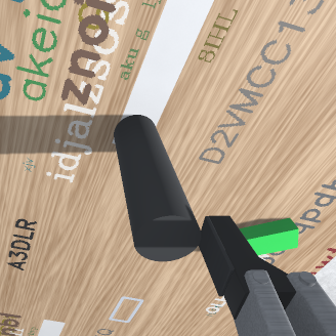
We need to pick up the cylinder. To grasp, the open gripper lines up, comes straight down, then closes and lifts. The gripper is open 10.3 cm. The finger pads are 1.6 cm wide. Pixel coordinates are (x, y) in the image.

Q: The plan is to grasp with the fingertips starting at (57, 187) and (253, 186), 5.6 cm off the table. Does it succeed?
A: Yes.
